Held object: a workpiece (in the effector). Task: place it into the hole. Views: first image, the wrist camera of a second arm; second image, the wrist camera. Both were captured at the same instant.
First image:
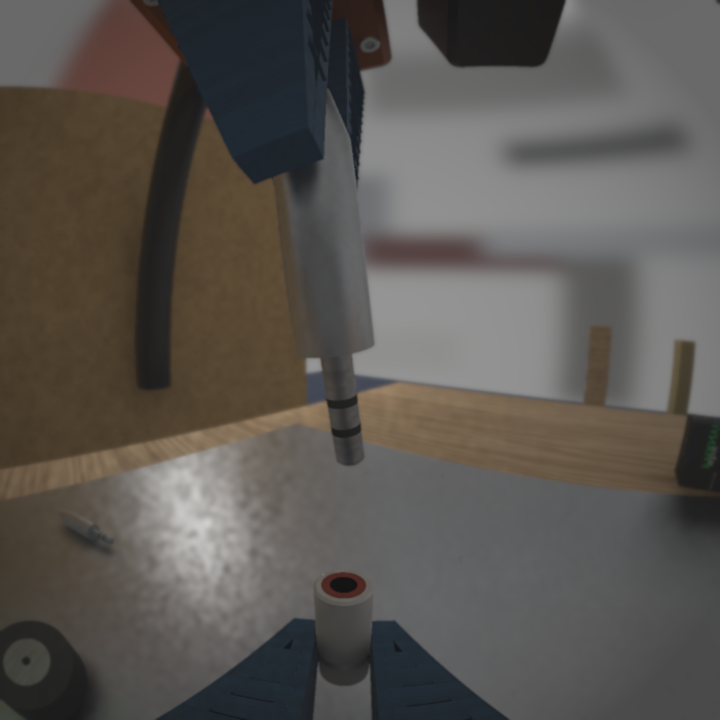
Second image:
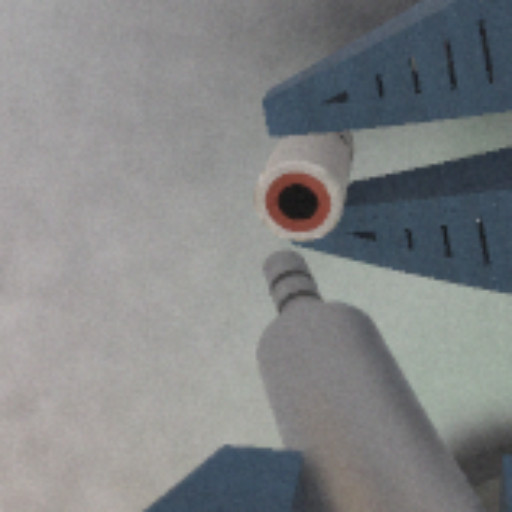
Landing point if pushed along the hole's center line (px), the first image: [349, 589]
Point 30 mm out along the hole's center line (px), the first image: [345, 379]
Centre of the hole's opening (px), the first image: [343, 584]
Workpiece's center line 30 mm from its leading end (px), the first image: [316, 200]
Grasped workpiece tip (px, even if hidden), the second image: [283, 265]
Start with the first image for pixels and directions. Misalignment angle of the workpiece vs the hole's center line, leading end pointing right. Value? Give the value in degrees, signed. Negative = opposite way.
8
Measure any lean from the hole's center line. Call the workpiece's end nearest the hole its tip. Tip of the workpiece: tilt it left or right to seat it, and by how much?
Left by 8°
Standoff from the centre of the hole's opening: 20 mm
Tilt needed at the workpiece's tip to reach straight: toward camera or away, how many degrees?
Toward, 15°
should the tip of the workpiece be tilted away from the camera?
no
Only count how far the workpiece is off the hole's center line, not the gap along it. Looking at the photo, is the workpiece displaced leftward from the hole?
No
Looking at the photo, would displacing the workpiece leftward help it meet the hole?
Yes
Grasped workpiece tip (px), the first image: [351, 461]
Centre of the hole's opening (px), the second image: [298, 202]
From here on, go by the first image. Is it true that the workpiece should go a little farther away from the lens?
Yes
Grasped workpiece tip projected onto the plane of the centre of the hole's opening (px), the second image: [307, 193]
